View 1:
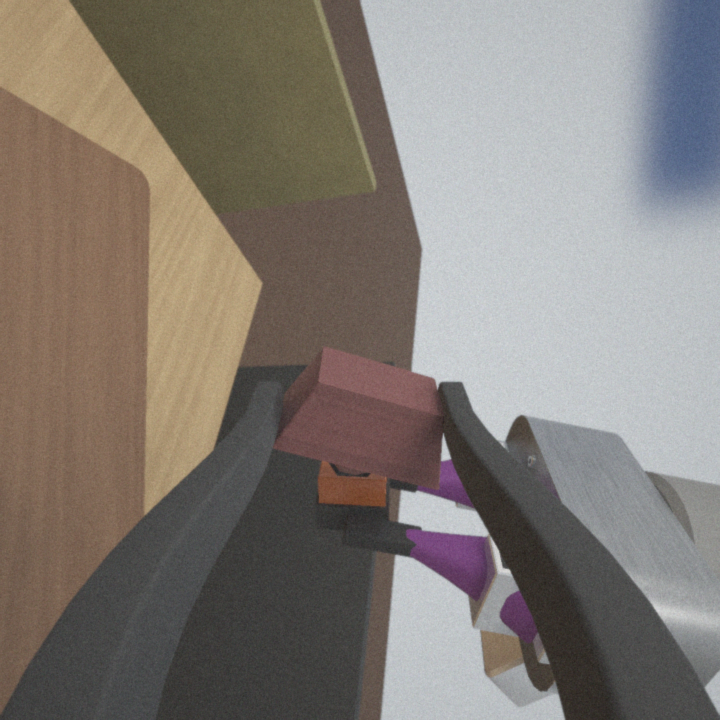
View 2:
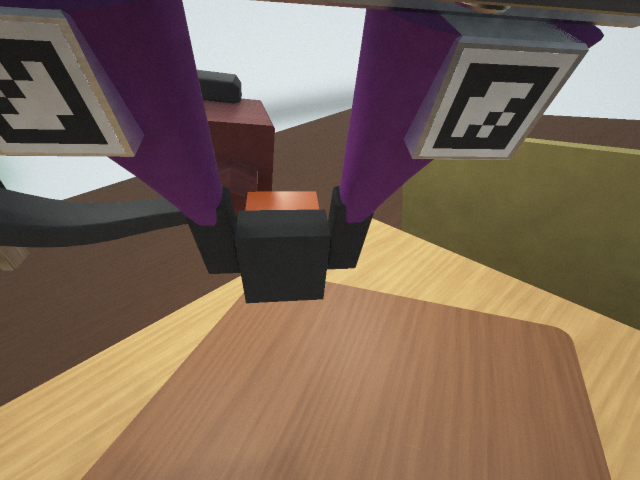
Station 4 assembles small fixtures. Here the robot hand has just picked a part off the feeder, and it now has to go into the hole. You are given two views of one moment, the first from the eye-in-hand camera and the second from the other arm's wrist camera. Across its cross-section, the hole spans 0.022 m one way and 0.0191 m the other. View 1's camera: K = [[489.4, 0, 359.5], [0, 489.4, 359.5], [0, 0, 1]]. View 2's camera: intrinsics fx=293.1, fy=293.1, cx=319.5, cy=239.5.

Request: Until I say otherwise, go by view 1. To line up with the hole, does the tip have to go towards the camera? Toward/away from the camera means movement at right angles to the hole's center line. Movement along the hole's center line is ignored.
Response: No
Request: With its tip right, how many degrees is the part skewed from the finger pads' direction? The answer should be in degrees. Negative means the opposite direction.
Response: -18.0
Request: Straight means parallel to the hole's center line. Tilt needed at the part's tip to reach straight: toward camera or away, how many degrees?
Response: Toward, 2.6°
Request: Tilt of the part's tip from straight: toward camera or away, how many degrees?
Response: Away, 2.6°
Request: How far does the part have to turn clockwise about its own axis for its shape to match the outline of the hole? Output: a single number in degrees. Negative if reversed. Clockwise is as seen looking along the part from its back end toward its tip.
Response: +4.4
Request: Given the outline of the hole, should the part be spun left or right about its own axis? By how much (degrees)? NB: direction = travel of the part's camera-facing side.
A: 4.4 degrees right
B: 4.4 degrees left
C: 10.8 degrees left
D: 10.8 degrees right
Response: B
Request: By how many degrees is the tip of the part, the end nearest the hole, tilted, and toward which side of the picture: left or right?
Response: 18.0° to the left
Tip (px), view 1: (347, 463)
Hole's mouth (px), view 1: (354, 460)
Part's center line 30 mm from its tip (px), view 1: (376, 391)
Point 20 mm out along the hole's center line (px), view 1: (354, 415)
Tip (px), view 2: (231, 200)
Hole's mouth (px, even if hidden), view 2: (283, 220)
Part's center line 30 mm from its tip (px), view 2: (235, 144)
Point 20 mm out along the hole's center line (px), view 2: (282, 189)
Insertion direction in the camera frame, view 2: [0.11, 0.67, -0.73]
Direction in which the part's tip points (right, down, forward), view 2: [0.10, 0.87, -0.49]
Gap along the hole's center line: 13.4 mm
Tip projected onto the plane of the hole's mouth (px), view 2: (227, 223)
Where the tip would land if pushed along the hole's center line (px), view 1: (348, 494)
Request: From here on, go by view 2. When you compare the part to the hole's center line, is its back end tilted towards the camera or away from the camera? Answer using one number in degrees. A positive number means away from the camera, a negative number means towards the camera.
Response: -17.9
